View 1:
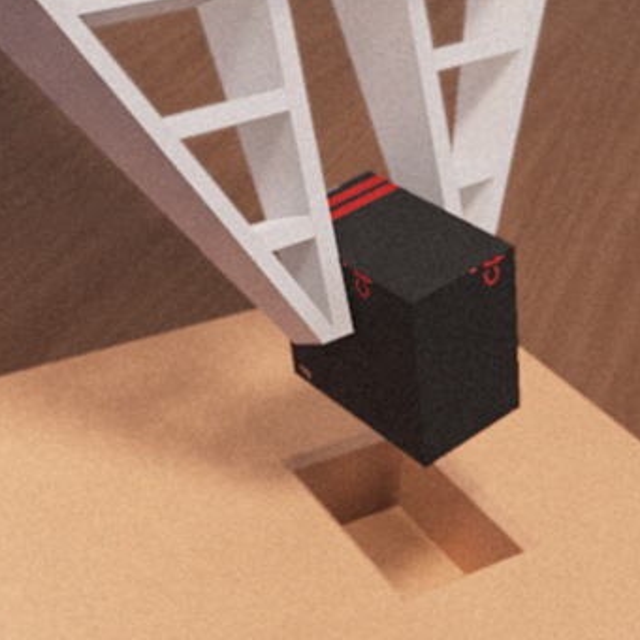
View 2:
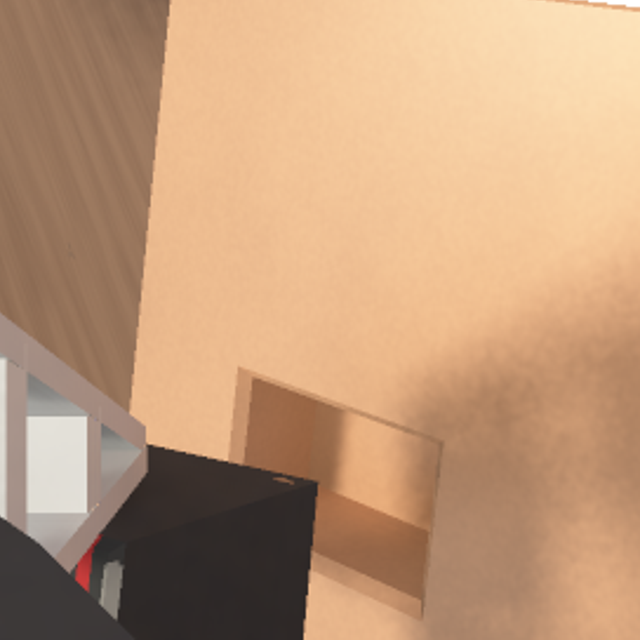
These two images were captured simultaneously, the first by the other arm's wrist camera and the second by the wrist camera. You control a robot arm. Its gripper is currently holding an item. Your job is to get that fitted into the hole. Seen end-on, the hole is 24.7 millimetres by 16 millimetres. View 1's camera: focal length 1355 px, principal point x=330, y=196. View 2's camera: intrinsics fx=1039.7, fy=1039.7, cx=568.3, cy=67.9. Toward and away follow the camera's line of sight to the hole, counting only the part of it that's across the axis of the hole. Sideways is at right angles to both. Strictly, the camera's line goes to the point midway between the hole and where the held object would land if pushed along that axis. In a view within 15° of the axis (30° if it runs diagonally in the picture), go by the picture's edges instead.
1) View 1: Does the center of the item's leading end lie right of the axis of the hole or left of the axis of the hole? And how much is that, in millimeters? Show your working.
Leading end at x=404, y=394, hole at x=405, y=501
Gap along the axis ≈ 15.0 mm
Pushed straight in, it lands at x=396, y=503
Its miss has a component of 8.4 px left
Scale that way ≈ 8.7 px/mm
Offset = 8.4 / 8.7 = 1.0 mm
Answer: 1.0 mm left
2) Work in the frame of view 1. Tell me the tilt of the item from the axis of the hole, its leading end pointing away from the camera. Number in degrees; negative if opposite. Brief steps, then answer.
If it were straight, the item would be seen about 56° from end-on
It's seen about 51° from end-on
Its back end leans 56 - 51 = 5° closer to the camera, so its leading end points farther from the camera
Answer: +5
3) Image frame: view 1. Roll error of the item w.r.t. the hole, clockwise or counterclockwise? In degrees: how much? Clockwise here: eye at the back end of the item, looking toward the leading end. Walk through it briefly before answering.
Across its leading end, its midline runs from x=361, y=419 to x=445, y=369
Matched to the hole, that would run from x=357, y=416 to x=449, y=373
So it's rolled about 8° counterclockwise
Answer: 8 degrees counterclockwise
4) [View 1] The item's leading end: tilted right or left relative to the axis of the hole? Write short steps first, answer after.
Leading end at x=404, y=394
20 mm back along its center line: x=390, y=241
If it were straight, that would be at x=415, y=233
The difference has a component of 24.7 px left
At about 9.7 px/mm, that's 24.7 / 9.7 = 2.5 mm
Its back end leans asin(2.5 / 20) = 7° that way, so its leading end points right
Answer: Right
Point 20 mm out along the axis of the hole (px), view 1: x=416, y=354
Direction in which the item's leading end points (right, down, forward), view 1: [0.10, 0.86, 0.50]
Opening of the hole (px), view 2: x=325, y=487
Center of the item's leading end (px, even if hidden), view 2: x=217, y=536
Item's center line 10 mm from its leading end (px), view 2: x=127, y=567
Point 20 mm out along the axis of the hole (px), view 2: x=170, y=570
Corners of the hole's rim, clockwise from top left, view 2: x=244, y=379, x=432, y=448, x=413, y=605, x=229, y=521
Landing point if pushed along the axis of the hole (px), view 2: x=328, y=478
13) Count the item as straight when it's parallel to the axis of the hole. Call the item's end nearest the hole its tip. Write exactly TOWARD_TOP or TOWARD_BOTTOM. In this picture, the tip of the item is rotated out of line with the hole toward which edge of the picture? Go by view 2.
TOWARD_BOTTOM
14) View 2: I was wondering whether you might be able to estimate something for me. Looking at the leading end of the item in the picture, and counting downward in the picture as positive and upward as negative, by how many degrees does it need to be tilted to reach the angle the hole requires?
-7°
